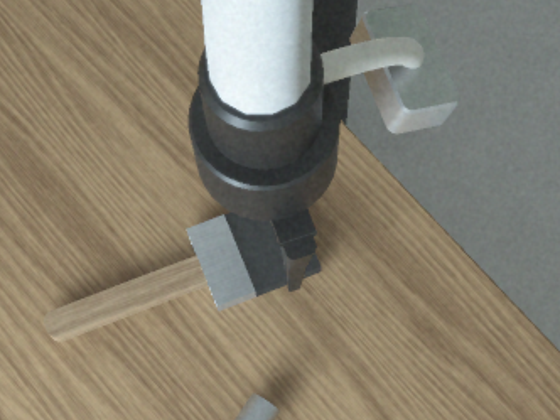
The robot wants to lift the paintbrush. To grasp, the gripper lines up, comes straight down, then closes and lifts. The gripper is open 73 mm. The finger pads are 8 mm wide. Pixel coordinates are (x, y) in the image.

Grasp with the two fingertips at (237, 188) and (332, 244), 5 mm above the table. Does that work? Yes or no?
No
